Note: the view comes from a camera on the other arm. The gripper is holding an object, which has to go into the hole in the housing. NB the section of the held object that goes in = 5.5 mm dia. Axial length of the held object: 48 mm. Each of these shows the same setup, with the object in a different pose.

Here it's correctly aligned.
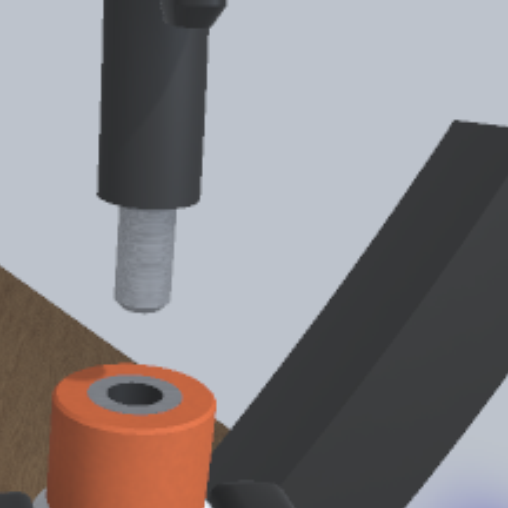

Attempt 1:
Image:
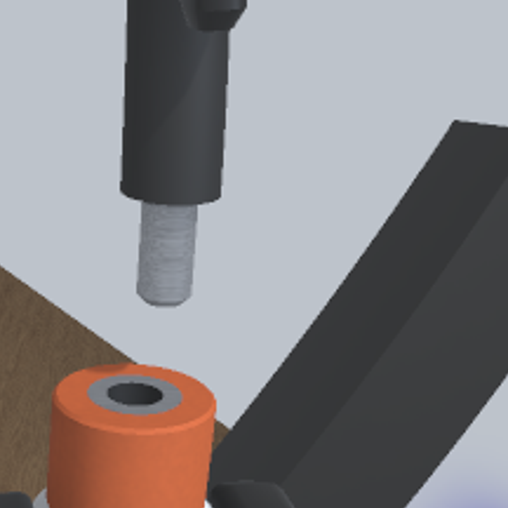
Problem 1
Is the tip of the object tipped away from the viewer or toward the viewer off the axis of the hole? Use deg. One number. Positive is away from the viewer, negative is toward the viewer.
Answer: 0

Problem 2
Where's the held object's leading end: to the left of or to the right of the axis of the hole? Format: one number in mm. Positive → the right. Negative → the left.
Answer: 2

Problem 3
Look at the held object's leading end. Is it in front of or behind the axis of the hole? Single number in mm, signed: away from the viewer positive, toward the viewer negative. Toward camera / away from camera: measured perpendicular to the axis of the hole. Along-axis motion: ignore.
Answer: 3
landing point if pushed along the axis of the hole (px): [156, 385]

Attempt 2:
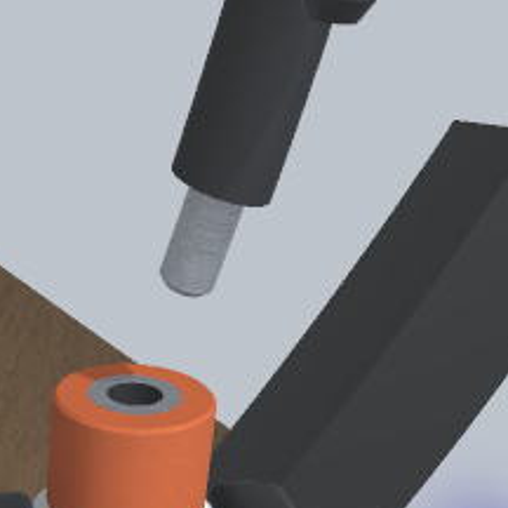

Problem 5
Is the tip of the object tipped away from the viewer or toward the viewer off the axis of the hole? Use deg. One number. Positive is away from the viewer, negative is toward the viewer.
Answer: 6

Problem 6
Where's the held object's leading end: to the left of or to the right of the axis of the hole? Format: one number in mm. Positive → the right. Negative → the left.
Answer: 4

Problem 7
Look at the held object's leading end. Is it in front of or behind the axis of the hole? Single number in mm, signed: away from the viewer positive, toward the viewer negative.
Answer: -1
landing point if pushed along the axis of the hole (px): [173, 400]

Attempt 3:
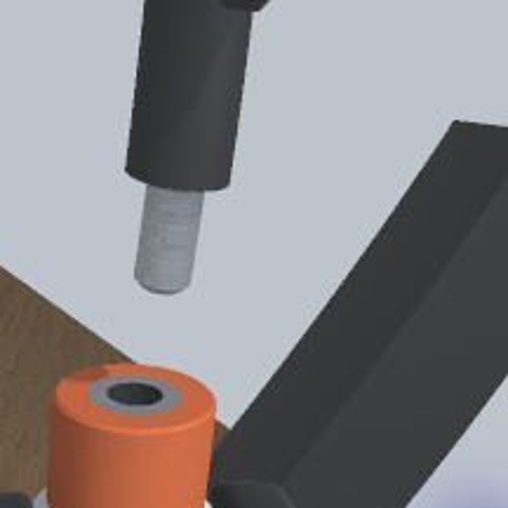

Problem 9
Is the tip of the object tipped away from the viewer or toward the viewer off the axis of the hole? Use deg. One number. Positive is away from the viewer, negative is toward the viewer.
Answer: 3

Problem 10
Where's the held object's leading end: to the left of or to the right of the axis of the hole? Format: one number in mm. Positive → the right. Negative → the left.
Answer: 2

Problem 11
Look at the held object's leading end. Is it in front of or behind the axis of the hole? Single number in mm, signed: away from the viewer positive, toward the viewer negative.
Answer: -2
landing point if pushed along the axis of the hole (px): [151, 402]

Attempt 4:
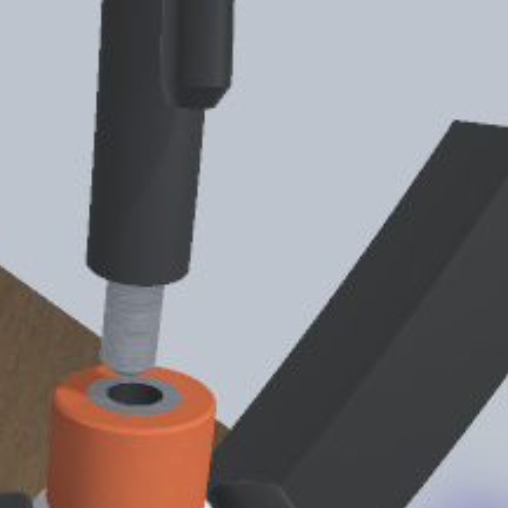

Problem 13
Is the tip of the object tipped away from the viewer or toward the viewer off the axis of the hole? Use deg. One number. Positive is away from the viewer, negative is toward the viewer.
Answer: 6

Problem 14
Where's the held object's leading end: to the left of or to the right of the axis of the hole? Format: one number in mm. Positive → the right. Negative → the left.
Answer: -1

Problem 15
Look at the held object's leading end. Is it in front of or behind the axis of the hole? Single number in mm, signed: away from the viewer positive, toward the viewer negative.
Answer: -1
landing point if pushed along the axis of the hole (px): [124, 396]

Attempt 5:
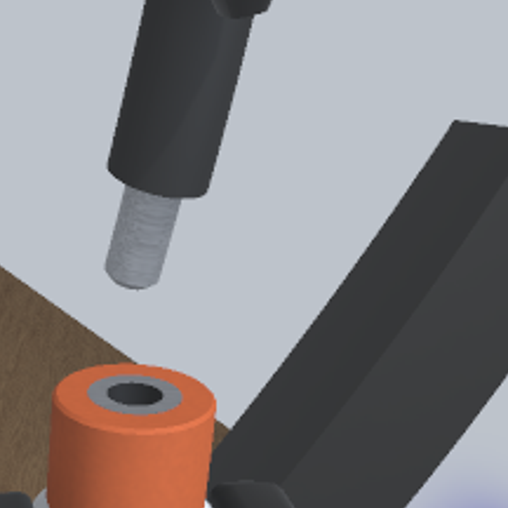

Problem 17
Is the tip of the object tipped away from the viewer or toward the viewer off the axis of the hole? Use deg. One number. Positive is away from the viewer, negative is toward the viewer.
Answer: 8

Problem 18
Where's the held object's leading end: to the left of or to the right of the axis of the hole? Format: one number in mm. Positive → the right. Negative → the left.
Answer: -1

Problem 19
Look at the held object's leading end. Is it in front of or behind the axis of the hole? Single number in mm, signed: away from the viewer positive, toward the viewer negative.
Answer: 0
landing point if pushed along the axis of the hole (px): [121, 391]

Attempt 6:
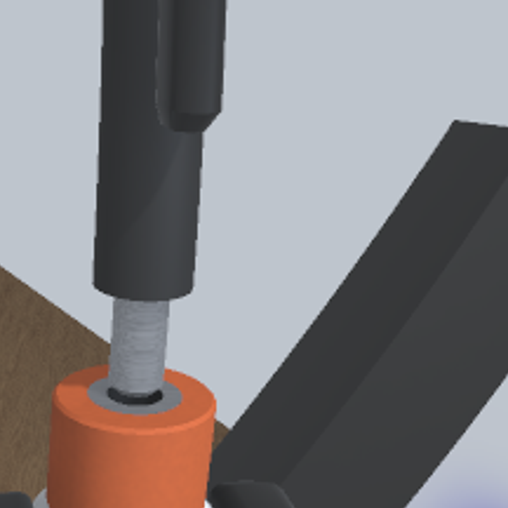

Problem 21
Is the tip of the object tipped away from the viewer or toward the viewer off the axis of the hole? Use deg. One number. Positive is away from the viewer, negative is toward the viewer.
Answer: 0

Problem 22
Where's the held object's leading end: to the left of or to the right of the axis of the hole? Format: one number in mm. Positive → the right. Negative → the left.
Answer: 0

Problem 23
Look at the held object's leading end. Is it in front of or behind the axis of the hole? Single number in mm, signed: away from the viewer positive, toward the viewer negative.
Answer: 0
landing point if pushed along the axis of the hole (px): [134, 394]

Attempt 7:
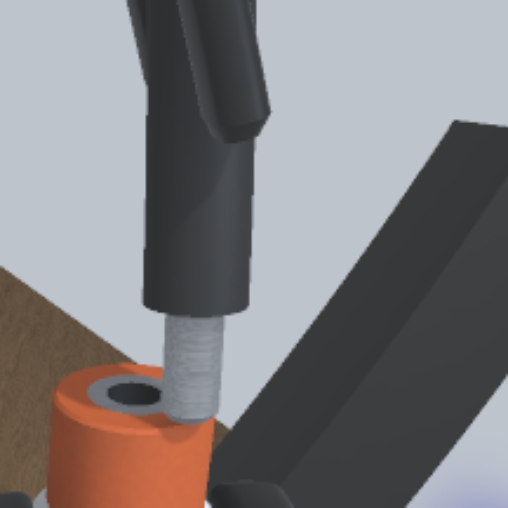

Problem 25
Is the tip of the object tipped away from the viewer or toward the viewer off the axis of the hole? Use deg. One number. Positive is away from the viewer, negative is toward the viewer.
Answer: -6

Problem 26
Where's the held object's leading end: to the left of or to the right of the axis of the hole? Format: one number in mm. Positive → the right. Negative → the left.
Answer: 5

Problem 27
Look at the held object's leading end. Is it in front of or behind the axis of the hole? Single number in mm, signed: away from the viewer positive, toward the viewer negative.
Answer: -6
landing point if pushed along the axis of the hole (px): [188, 425]
